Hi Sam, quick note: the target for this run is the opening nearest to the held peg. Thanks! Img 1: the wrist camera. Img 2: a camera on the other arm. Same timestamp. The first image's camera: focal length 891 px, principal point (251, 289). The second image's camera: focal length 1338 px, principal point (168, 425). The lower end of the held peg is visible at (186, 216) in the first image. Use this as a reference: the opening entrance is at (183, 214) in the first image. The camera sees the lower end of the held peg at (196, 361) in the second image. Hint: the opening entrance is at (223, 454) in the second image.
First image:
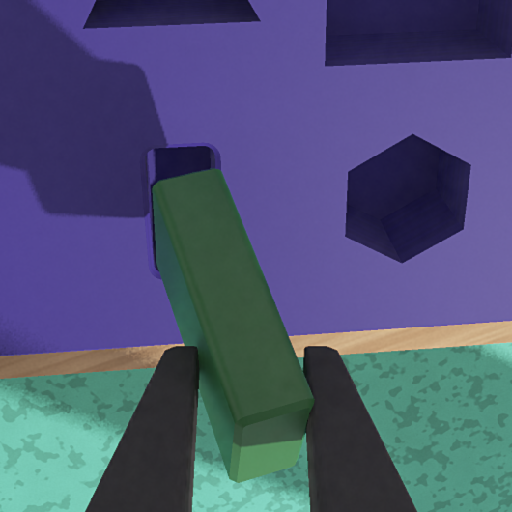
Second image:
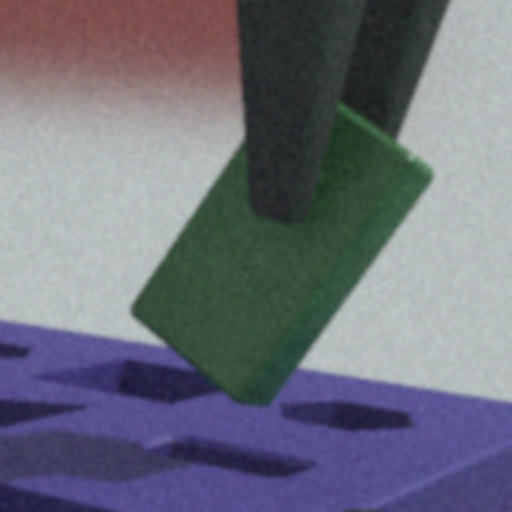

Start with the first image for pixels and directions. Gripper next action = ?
Swing the held peg's tail end 13 deg left and 29 deg closer to the camera, pivoting on its tip. Twist it 2 deg clockwise, as seen from its tail end. Shift the held peg 6.1 mm farther from the camera. Then push it straight in.
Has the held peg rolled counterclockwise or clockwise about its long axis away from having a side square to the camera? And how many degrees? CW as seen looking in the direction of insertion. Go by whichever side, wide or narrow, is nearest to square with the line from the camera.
11 deg clockwise
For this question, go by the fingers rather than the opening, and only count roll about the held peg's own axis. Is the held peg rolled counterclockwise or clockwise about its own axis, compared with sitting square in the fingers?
clockwise
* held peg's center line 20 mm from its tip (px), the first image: (221, 313)
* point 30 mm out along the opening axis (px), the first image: (190, 295)
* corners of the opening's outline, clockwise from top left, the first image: (144, 150), (215, 147), (219, 272), (154, 276)
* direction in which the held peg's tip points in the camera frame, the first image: [-0.32, -0.82, 0.48]
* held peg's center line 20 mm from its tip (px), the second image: (270, 255)
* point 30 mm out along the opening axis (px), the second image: (236, 261)
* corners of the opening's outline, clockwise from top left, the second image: (130, 446), (175, 434), (317, 463), (276, 478)
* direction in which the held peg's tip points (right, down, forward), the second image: [-0.56, 0.79, 0.24]
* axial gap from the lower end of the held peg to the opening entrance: 13.8 mm
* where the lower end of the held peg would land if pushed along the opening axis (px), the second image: (190, 447)
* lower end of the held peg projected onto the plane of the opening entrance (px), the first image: (183, 184)
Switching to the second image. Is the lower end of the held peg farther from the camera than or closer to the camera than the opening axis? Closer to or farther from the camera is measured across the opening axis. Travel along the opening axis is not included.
farther
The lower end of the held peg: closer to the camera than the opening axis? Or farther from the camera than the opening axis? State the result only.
farther
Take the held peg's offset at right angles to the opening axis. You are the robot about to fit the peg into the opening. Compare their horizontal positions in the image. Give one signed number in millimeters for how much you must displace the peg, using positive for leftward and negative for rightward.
-5.1 mm
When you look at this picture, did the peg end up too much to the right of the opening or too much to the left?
left
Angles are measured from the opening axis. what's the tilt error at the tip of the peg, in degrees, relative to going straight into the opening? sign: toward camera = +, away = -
-3°
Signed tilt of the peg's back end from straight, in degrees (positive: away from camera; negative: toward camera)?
-3°
